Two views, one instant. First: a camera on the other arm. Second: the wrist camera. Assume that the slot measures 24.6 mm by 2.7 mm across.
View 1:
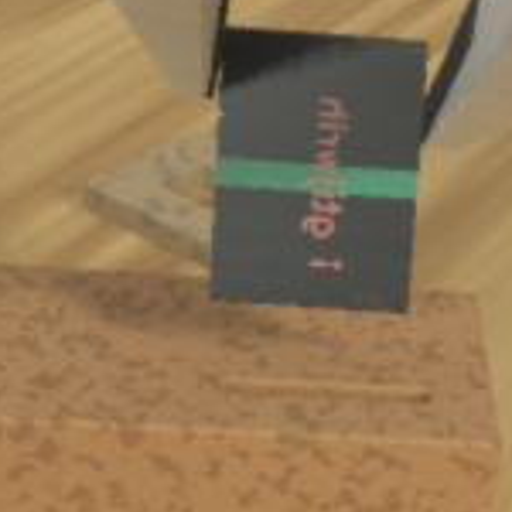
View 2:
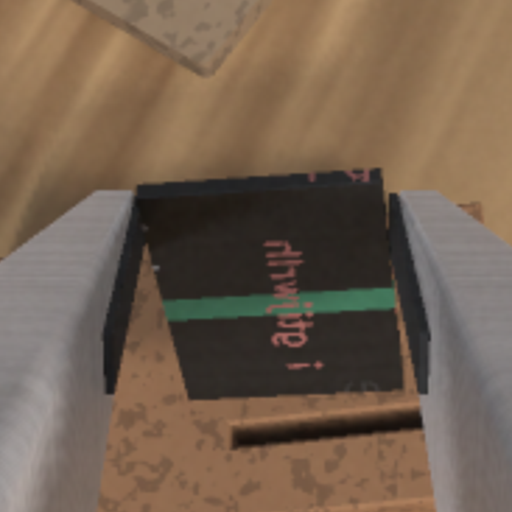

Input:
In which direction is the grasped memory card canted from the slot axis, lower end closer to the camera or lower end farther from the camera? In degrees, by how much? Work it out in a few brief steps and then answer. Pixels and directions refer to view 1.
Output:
If it were straight, the grasped memory card would be seen about 59° from end-on
It's seen about 80° from end-on
Its top leans 80 - 59 = 21° farther from the camera, so its lower end points closer to the camera
Answer: 21° closer

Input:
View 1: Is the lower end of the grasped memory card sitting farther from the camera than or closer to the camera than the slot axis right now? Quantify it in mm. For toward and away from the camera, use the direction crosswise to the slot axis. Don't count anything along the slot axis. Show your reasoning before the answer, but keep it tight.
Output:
View 1: lower end at (308, 305), slot at (328, 390)
View 2: lower end at (296, 389), slot at (334, 424)
Let g be the gap along the axis, d the offset away from view 1's camera, and s the offset to the right in view 1
s ≈ -3.4 mm
In view 1 it looks 9.9 mm out along the axis: 0.84 g + 0.54 d = 9.9
In view 2 it looks 4.8 mm out along the axis: 0.29 g + 0.93 d - 0.21 s = 4.8
Solving: g = 11.2 mm, d = 0.9 mm
Answer: 0.9 mm farther

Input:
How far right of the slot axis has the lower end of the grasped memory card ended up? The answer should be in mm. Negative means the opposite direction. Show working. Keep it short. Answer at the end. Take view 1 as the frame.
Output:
Lower end at (308, 305), slot at (328, 390)
Gap along the axis ≈ 11.2 mm
Pushed straight in, it lands at (302, 383)
Its miss has a component of 27.2 px left
Scale that way ≈ 8.07 px/mm
Offset = 27.2 / 8.07 = 3.4 mm
Answer: -3.4

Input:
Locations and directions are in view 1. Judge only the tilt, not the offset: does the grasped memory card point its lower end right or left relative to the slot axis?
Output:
right

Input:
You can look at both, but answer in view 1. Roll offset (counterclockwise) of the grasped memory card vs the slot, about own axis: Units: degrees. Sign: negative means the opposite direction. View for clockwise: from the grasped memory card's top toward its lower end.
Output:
-4
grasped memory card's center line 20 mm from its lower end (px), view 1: (319, 137)
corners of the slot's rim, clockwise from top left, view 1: (229, 379), (426, 389), (427, 401), (229, 390)
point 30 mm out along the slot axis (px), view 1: (349, 171)
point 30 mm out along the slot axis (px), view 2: (312, 338)
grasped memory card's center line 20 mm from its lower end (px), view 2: (273, 266)
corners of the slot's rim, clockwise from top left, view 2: (229, 424), (437, 402), (440, 424), (231, 446)
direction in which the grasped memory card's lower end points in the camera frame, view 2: [0.13, 0.71, 0.69]
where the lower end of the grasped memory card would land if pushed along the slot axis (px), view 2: (305, 418)
